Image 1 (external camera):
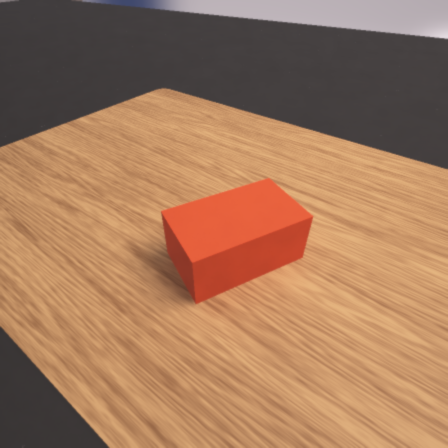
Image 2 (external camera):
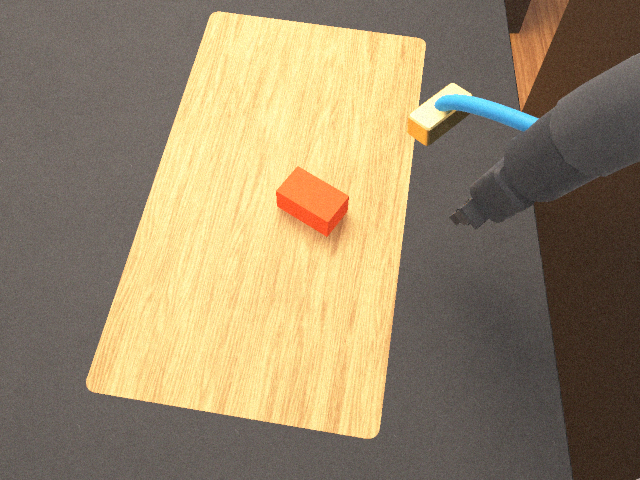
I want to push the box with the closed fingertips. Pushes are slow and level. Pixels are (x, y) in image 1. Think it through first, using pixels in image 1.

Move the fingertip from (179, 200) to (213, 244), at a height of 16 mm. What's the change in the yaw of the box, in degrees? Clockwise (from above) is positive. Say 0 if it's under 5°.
Center of mass: (235, 235)
Looking along the push, its line passes 14 mm right of the center of mass.
Pushing on the right turns it counterclockwise.
Answer: -32
